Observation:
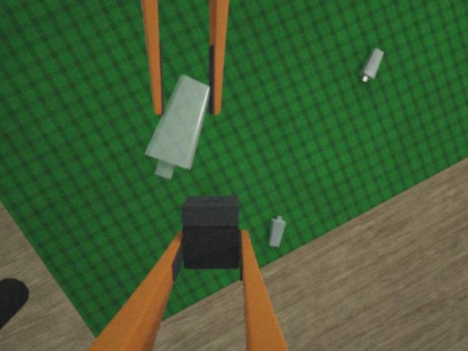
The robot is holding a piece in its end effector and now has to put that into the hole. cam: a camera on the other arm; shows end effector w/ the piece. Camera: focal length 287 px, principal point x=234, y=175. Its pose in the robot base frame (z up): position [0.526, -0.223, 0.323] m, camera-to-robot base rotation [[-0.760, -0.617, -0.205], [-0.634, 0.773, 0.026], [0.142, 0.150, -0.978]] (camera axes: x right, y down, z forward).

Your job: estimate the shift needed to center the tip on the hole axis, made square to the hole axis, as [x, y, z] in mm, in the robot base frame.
[-14.5, -12.3, 17.2]
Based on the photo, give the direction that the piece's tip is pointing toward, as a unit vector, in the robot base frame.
[-0.33, 0.93, 0.15]
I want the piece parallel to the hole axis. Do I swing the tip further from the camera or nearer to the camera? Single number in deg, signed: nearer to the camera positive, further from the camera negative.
-9
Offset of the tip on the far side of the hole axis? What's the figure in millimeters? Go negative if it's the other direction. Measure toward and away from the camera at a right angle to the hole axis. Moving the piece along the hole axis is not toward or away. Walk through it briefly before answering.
Tip at x=162, y=176, hole at x=211, y=200
Gap along the axis ≈ 6.6 mm
Pushed straight in, it lands at x=163, y=192
Its miss has a component of 10.1 px further from the camera
Scale that way ≈ 0.57 px/mm
Offset = 10.1 / 0.57 = 17.7 mm
Answer: 17.7
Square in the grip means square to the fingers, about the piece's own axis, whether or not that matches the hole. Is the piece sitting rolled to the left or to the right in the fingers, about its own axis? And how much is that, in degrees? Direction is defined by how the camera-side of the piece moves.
Unclear from this view: probably between 21° left and 7° right. A closer look or another angle would help.
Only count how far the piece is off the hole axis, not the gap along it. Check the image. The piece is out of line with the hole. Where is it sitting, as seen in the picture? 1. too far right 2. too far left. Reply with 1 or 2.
2
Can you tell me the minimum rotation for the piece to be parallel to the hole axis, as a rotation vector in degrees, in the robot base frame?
[-7, -6, 21]
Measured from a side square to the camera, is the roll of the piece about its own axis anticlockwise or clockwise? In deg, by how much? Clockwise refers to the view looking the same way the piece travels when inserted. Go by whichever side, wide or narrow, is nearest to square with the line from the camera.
Unclear from this view: somewhere between 1° anticlockwise and 29° anticlockwise. A closer look or another angle would help.
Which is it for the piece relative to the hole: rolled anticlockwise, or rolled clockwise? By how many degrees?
Hard to tell from this view: somewhere between 3° clockwise and 25° anticlockwise. I'd look again from closer, or from another side.
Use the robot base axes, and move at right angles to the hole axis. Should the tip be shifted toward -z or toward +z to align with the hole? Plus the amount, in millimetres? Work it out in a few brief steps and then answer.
Move to the right ≈ 18.5 mm, along [-0.76, -0.65, -0.03]
Move further from the camera ≈ -17.7 mm, along [0.03, 0.02, -1.00]
z: 18.5 × -0.03 + -17.7 × -1.0 = 17.1 mm
Answer: 17.1 mm +z
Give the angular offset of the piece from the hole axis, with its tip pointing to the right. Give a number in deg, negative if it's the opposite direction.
-21
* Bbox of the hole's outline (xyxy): [201, 199, 221, 200]
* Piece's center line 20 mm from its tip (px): x=178, y=131
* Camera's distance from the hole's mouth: 10.6 cm
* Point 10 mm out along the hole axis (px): x=210, y=173
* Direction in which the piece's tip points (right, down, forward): [-0.32, 0.95, -0.06]
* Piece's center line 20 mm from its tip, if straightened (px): x=159, y=127
